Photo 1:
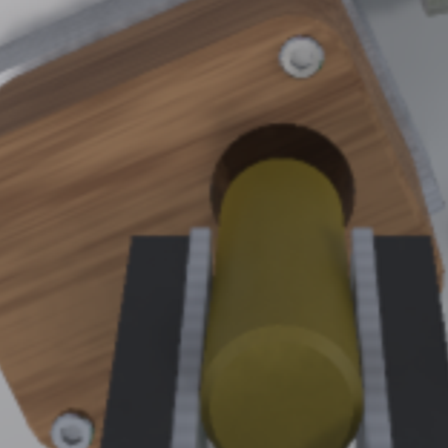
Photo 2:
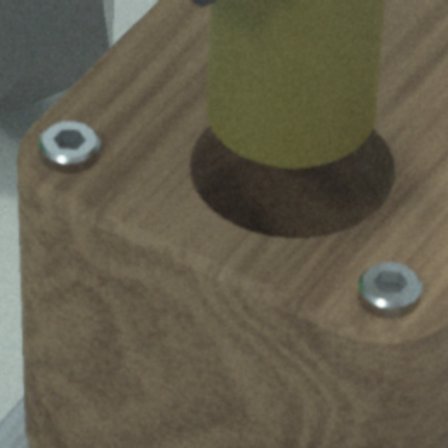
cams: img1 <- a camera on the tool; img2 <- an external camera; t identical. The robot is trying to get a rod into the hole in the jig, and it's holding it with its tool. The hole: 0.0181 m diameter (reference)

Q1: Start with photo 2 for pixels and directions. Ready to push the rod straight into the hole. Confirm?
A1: Yes. It's lined up and straight, so push it straight in.
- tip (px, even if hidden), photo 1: (281, 214)
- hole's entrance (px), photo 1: (282, 193)
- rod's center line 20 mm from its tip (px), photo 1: (281, 282)
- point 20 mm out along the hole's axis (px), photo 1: (282, 256)
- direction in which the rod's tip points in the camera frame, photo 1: [0.00, -0.12, 0.99]
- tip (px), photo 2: (290, 119)
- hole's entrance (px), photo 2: (292, 167)
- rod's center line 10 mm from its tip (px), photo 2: (295, 29)
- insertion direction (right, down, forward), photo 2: [0.00, 0.67, 0.74]
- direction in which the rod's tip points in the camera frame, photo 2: [0.00, 0.67, 0.74]
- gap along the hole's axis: 4.9 mm
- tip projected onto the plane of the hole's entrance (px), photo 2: (288, 161)
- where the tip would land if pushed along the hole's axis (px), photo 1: (281, 200)
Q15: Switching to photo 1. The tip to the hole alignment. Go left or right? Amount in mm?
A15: 0.1 mm right
